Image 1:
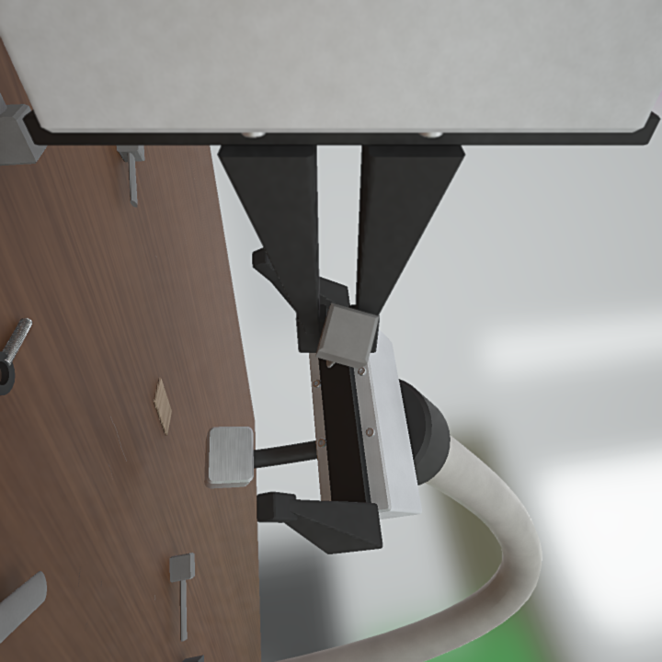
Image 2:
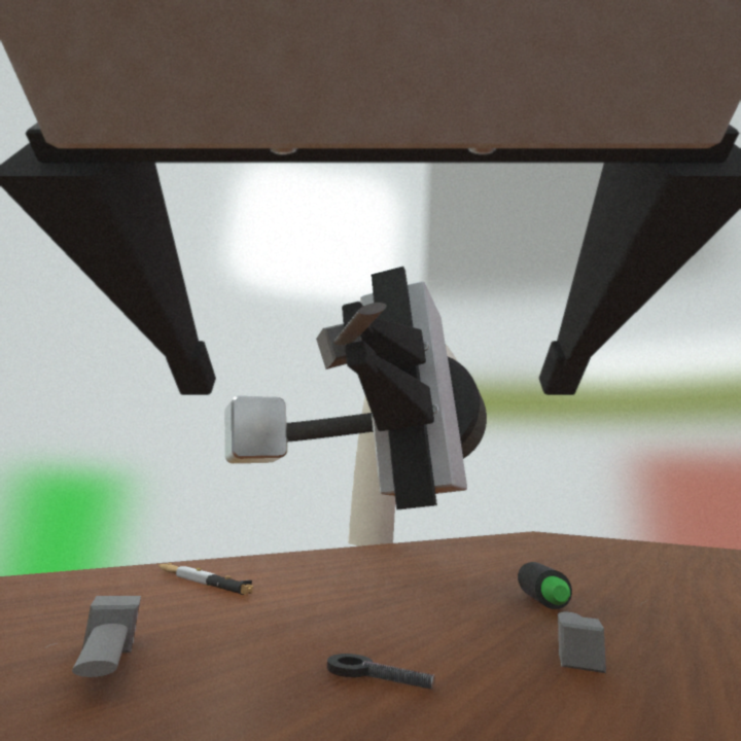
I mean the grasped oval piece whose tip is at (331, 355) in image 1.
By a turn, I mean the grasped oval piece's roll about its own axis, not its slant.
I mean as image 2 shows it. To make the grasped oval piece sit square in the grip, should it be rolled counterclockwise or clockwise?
clockwise
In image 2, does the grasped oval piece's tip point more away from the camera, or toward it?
toward
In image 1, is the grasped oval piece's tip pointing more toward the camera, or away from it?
away
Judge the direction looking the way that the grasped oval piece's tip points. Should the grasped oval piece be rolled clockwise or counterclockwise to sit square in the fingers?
counterclockwise
